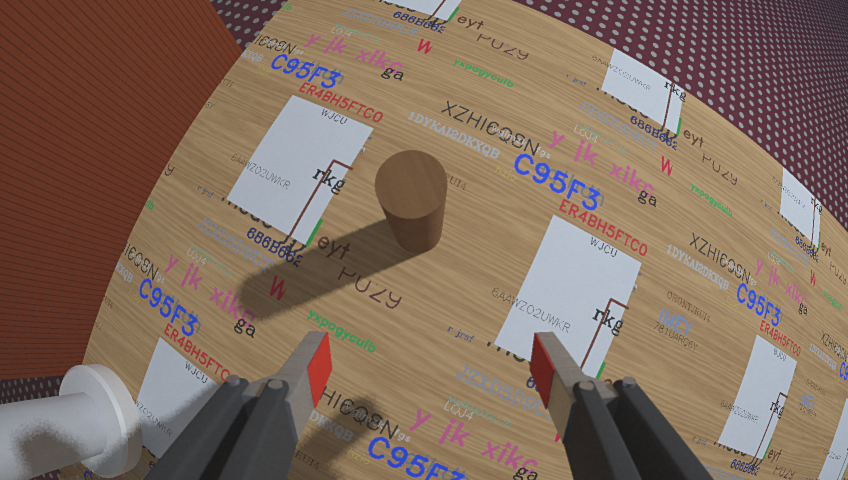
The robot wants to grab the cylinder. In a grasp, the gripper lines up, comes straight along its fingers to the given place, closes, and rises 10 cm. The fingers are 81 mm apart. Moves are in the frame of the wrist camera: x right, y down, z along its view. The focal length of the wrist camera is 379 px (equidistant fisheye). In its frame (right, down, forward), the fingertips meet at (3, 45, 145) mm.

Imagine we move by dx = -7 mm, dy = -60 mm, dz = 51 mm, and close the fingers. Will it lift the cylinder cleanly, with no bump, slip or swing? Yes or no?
Yes

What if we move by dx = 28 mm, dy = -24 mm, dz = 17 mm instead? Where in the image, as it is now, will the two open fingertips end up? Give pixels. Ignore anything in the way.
(402, 289) and (582, 287)

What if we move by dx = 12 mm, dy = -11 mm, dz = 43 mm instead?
(373, 306) and (532, 306)

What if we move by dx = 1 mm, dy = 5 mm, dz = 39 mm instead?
(350, 339) and (511, 340)

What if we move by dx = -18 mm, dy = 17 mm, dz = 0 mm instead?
(291, 385) and (486, 391)

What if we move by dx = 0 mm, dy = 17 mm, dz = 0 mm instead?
(332, 388) and (529, 389)

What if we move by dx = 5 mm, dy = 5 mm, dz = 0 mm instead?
(343, 362) and (543, 361)

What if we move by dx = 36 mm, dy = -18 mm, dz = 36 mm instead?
(420, 295) and (580, 292)

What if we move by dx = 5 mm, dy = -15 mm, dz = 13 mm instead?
(348, 308) and (536, 308)
